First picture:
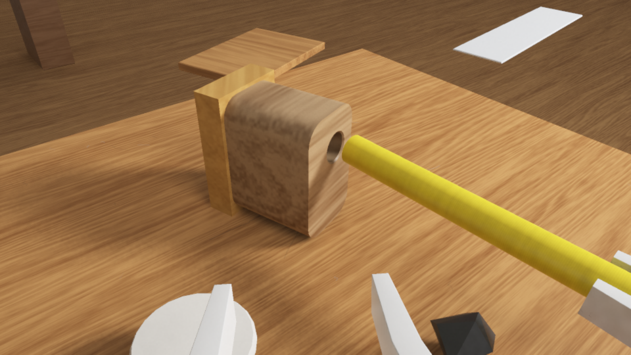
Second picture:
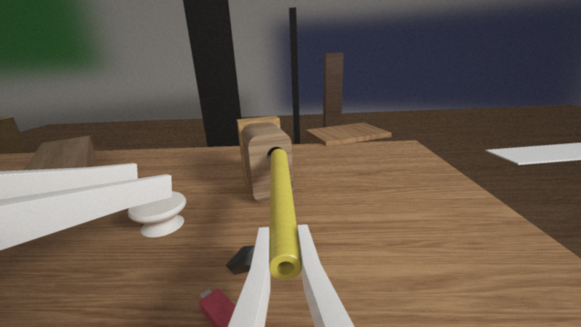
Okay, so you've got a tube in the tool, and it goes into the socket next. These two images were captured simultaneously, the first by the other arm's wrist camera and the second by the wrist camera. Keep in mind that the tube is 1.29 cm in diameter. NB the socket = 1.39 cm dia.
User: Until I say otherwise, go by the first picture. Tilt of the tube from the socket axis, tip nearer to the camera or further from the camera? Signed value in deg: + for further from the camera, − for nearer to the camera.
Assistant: +10
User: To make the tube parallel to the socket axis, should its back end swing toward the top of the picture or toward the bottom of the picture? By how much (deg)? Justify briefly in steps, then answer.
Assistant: Tip at (351, 148)
50 mm back along its center line: (452, 202)
If it were straight, that would be at (465, 186)
The difference has a component of 18.9 px toward the bottom of the picture
At about 2.66 px/mm, that's 18.9 / 2.66 = 7.1 mm
Its back end leans asin(7.1 / 50) = 8° that way, so its tip points toward the top of the picture
Answer: 8 degrees up
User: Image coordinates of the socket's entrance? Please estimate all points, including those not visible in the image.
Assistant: (335, 147)
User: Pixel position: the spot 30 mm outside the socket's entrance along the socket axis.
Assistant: (398, 168)
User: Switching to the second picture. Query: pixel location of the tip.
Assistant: (278, 156)
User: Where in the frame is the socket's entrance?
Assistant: (275, 155)
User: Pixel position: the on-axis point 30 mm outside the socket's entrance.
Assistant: (285, 168)
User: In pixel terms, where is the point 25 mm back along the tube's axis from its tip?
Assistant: (279, 169)
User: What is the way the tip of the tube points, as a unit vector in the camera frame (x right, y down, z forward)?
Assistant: [-0.06, -0.40, 0.91]
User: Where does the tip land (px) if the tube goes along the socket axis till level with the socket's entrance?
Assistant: (276, 153)
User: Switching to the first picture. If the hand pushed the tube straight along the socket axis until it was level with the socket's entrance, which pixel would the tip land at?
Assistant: (336, 143)
